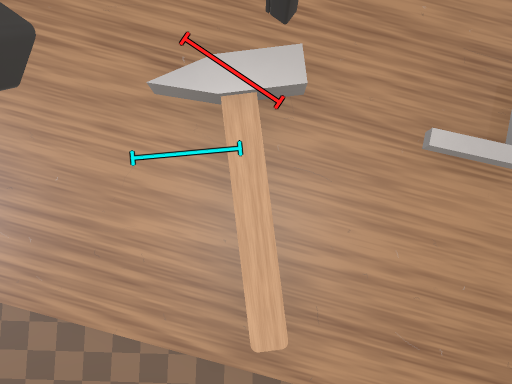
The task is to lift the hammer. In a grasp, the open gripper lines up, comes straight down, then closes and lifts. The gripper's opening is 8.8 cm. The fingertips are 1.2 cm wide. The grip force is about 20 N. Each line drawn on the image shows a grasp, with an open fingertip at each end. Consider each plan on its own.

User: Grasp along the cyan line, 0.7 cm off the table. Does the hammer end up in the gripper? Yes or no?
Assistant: No

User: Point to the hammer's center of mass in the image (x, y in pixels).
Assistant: [243, 90]

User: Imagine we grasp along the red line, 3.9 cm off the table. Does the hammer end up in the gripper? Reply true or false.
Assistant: false
